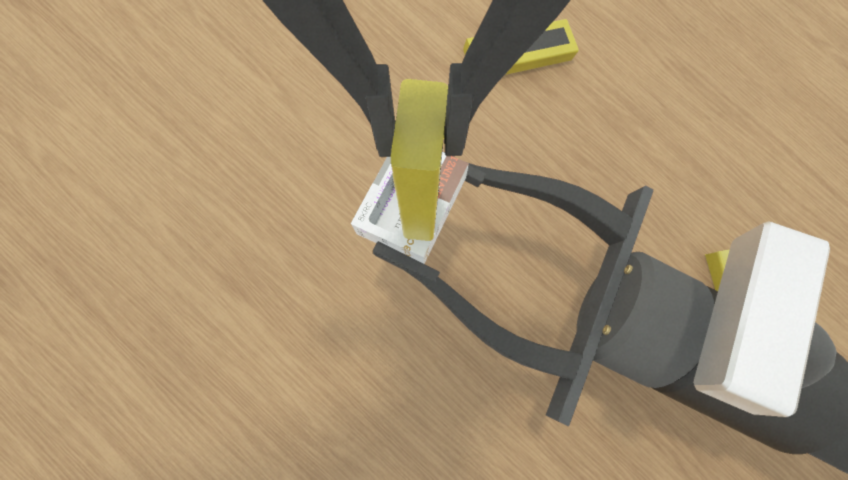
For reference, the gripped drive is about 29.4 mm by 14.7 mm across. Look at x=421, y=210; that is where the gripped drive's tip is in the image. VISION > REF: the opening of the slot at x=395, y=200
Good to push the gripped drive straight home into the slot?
No. Roll the gripped drive 19° clockwise, as seen from its back end. Move the gripped drive 12.1 mm to the left and 7.3 mm away from the viewer. Then guide it straight in.
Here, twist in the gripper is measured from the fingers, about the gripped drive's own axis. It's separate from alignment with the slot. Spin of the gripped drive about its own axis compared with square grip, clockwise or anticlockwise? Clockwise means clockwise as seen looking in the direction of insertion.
clockwise
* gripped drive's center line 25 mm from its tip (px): x=421, y=192
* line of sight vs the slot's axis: 21°
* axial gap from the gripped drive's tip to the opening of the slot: 1.4 mm
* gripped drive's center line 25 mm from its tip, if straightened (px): x=420, y=191
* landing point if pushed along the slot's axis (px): x=421, y=211
